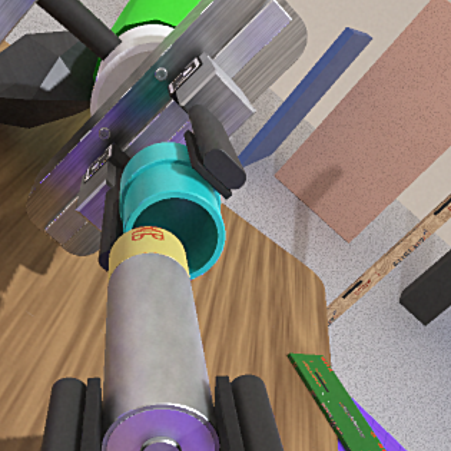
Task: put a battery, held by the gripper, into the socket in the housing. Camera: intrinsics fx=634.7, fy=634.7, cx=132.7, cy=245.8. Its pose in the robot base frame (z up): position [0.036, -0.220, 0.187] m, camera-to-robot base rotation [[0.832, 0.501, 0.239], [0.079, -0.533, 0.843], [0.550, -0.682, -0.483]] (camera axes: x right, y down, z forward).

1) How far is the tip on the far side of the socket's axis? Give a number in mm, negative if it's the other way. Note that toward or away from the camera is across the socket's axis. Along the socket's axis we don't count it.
+6
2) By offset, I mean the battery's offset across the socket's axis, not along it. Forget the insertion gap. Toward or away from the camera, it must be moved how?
Toward the camera
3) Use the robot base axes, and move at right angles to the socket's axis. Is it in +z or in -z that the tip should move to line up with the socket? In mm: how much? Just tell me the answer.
9 mm +z
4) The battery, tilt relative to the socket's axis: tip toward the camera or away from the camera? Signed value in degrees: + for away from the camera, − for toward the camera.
-1
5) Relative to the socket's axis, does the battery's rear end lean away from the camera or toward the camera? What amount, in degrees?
1 deg away
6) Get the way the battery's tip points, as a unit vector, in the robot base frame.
[-0.03, 0.99, -0.13]
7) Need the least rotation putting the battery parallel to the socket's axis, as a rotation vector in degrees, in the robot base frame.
[-1, 0, -1]
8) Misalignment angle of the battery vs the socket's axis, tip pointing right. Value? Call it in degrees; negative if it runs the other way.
-1
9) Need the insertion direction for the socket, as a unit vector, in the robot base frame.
[0.00, 0.99, -0.14]
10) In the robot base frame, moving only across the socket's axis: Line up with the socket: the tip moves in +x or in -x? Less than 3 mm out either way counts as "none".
none
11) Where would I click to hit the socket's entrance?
(174, 238)
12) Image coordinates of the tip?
(147, 260)
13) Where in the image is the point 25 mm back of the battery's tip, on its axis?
(150, 310)
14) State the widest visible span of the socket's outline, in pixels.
88
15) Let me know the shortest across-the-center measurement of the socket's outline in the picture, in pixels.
79
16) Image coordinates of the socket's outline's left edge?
(130, 242)
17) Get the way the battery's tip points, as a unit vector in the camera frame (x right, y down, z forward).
[-0.01, -0.45, 0.89]
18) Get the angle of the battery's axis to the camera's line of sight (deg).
28
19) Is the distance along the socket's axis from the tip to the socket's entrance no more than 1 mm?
yes
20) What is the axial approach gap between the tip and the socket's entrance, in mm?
0
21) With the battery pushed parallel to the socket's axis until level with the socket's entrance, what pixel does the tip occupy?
(147, 259)
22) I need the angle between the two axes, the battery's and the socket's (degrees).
2
